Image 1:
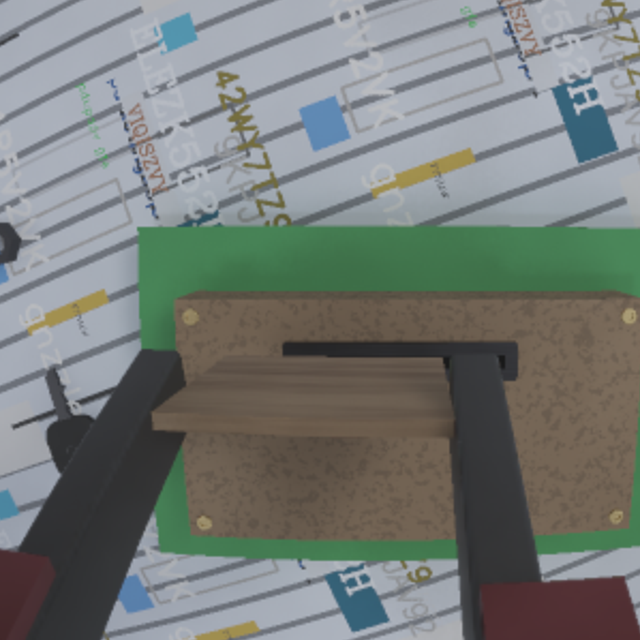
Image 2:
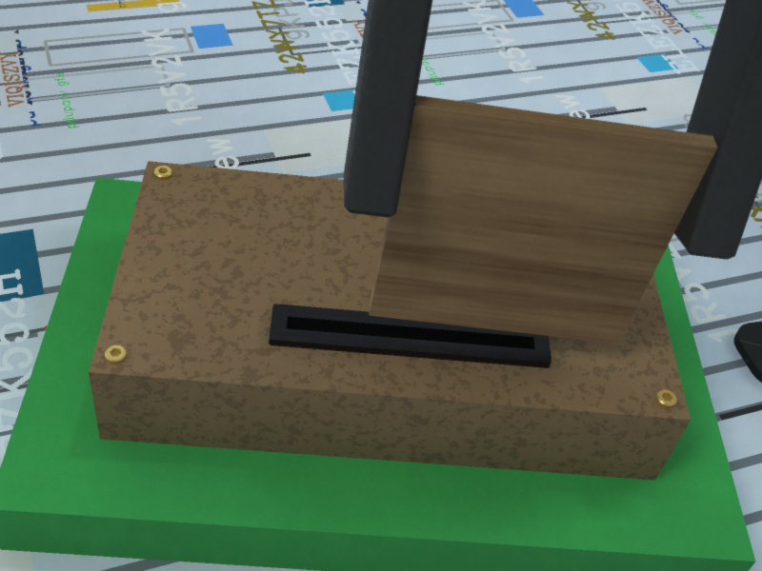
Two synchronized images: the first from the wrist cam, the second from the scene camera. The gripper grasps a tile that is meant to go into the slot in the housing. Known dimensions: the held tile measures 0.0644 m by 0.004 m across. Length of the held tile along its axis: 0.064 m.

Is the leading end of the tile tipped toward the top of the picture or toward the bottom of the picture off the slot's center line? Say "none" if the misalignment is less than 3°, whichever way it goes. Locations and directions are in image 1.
none
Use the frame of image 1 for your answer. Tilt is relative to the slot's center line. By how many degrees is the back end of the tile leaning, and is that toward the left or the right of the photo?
2.4°, toward the left.
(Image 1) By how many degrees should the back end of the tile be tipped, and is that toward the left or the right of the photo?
2.4°, toward the right.
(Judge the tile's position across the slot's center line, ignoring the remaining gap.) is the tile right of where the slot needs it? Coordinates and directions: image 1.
no
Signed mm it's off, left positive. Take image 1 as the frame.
20 mm
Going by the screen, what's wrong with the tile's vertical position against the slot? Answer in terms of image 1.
It's high
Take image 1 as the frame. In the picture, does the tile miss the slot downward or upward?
It misses upward in the picture.
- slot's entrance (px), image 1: (400, 363)
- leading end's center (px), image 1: (332, 363)
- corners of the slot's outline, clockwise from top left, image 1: (295, 355), (505, 355), (504, 368), (295, 369)
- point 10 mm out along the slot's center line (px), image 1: (401, 369)
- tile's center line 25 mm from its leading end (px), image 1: (322, 383)
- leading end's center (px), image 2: (494, 324)
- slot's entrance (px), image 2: (411, 332)
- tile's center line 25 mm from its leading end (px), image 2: (519, 254)
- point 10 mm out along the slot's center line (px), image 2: (417, 307)
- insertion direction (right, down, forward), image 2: [-0.11, 0.68, 0.72]
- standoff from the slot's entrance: 0.008 m
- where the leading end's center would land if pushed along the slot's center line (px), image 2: (488, 343)
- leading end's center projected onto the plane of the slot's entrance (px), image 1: (334, 358)
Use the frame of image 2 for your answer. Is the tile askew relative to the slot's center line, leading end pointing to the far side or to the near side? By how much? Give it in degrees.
1.0° to the near side
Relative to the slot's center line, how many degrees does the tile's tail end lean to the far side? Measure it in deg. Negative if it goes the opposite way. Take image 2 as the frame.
1.0
